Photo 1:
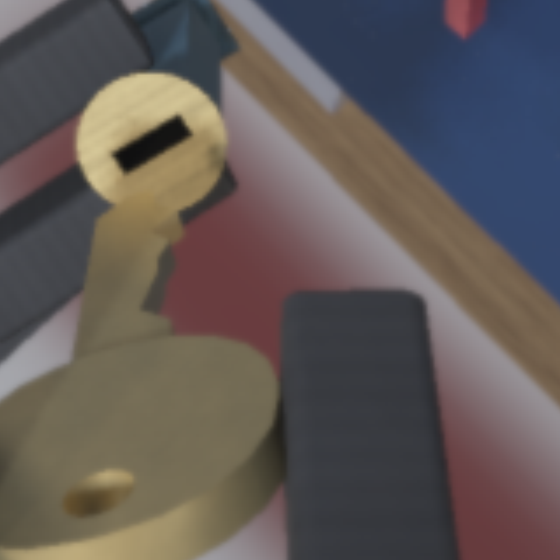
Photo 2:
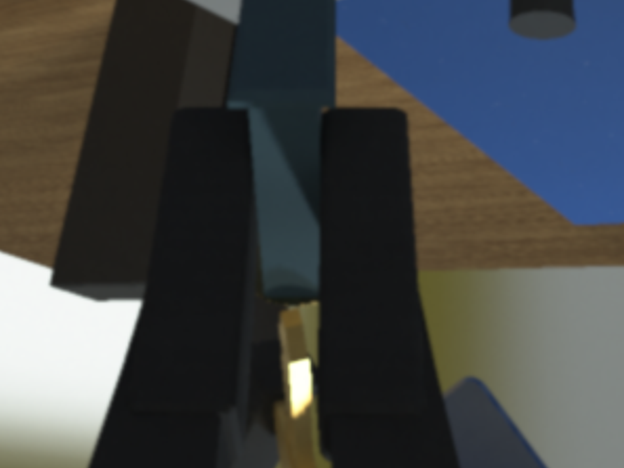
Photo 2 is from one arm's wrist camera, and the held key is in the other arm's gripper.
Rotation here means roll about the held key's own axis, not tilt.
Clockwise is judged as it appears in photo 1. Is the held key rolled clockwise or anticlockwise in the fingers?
anticlockwise
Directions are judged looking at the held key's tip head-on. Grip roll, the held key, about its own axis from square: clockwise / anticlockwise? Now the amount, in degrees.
clockwise, 16 deg
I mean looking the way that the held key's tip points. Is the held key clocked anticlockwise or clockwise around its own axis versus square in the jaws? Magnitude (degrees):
anticlockwise, 16 deg
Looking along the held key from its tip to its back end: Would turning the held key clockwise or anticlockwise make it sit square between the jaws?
anticlockwise
